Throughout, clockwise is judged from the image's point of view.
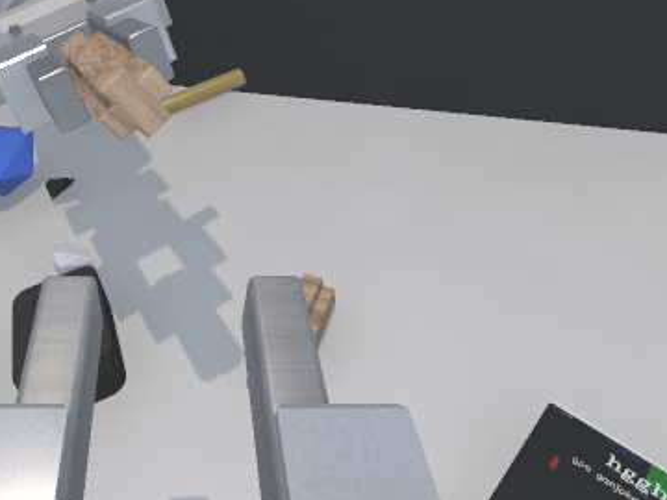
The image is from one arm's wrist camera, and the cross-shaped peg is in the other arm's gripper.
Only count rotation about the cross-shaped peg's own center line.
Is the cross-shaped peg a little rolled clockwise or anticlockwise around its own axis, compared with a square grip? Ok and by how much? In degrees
anticlockwise, 21°
